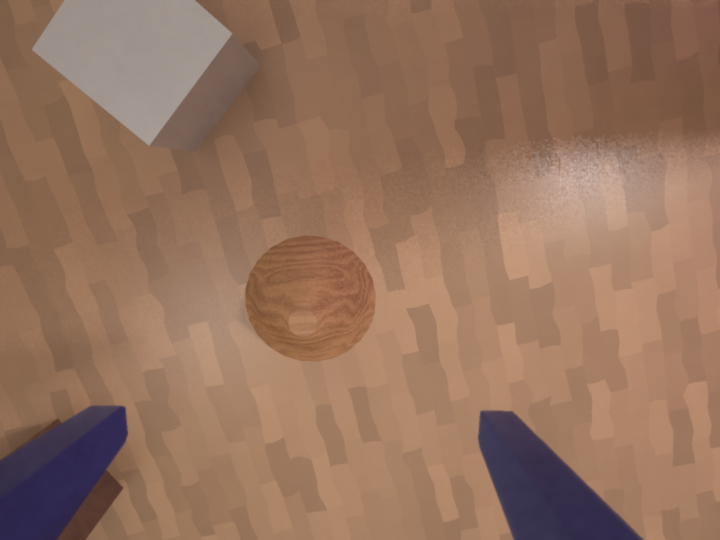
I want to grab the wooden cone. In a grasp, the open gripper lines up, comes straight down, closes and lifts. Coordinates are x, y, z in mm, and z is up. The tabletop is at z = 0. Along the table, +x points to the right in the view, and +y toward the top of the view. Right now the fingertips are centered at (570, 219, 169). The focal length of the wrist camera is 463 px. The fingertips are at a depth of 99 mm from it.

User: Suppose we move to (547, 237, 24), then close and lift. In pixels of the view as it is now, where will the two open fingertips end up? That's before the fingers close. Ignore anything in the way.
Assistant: (216, 239) and (363, 242)

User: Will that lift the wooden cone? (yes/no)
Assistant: no

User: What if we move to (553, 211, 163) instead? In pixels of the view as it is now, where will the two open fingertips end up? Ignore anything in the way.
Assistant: (72, 440) and (399, 444)

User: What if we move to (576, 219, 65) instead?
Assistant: (257, 293) and (429, 296)

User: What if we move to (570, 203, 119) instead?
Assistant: (206, 384) and (436, 388)

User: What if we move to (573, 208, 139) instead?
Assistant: (194, 400) and (460, 403)

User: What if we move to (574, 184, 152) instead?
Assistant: (188, 506) and (470, 508)

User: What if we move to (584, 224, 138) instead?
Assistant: (230, 344) and (500, 348)
